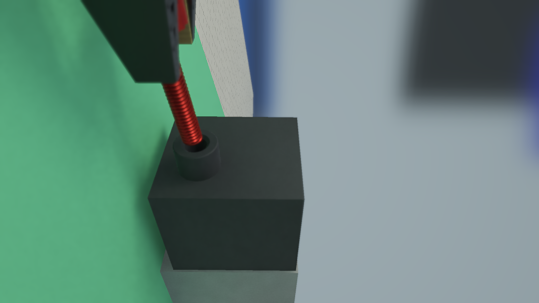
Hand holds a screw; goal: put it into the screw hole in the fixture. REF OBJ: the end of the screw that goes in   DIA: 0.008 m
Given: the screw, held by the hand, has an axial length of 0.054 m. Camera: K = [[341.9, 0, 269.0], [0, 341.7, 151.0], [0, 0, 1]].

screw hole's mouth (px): (195, 142)
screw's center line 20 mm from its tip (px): (179, 99)
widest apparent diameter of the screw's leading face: 20 px
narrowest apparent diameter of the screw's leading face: 14 px
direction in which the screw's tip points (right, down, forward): [0.06, 0.65, 0.75]
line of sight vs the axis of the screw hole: 50°
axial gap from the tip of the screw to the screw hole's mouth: 2.2 mm
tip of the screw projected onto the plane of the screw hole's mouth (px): (193, 143)
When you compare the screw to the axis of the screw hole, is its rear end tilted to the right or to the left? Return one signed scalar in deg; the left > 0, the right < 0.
5
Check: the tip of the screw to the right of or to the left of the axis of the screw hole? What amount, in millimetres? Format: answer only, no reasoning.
left, 0.8 mm
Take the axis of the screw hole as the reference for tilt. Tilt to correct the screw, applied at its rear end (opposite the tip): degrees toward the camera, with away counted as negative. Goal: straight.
-5°
